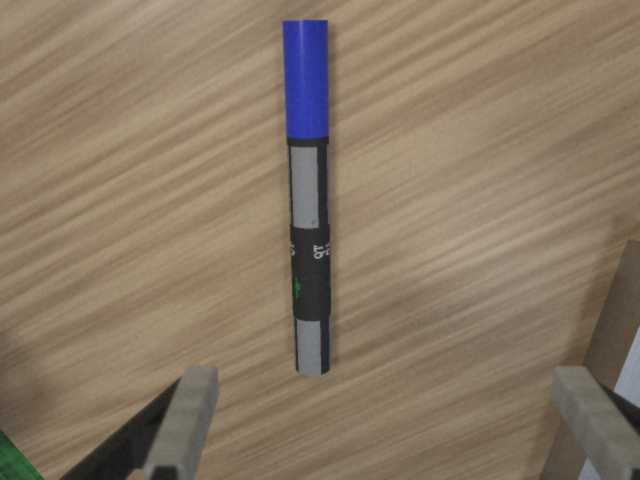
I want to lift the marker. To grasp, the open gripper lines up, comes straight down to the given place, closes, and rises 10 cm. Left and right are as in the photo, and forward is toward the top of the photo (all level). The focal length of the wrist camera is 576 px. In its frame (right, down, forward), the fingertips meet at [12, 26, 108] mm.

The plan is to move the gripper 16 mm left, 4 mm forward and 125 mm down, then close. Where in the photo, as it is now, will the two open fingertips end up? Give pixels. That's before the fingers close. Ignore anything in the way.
[232, 189] and [391, 189]

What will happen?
It's held firmly, and lifts cleanly.
